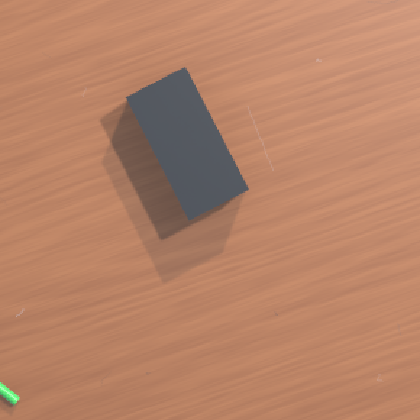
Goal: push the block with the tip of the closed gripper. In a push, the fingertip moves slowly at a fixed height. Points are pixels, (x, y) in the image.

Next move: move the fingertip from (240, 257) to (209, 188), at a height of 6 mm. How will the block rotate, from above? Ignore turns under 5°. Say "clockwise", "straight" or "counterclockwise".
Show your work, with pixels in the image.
In the image, it goes mostly up.
The center of mass is at (187, 143).
The push's line passes through the center of mass.
Pushing up, through the center of mass, slides it with almost no turn.
Answer: straight
